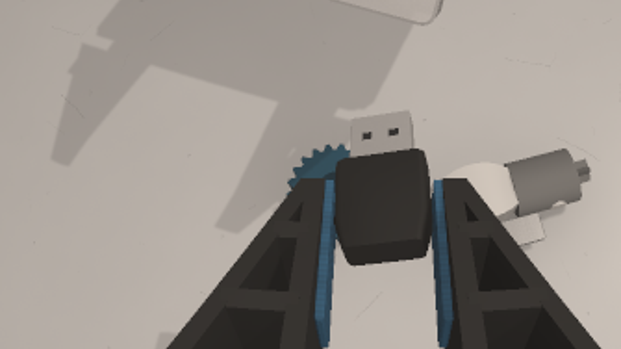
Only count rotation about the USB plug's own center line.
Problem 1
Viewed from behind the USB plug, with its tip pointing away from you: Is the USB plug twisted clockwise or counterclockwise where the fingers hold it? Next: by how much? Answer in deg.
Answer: Counterclockwise, 11.3°
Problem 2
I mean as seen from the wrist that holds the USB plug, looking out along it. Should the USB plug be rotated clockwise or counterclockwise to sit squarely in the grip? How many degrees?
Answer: Clockwise, 11.3°
